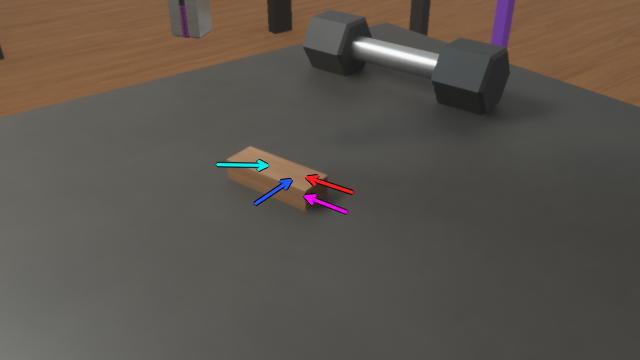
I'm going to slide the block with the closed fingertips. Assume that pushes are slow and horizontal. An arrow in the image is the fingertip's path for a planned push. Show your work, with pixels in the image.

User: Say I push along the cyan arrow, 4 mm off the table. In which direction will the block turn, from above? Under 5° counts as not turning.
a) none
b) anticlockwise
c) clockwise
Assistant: Center of mass: (276, 176)
Path: (217, 164) to (266, 165)
Looking along the push, its line passes 22 mm left of the center of mass.
Pushing on the left turns it clockwise.
Answer: c
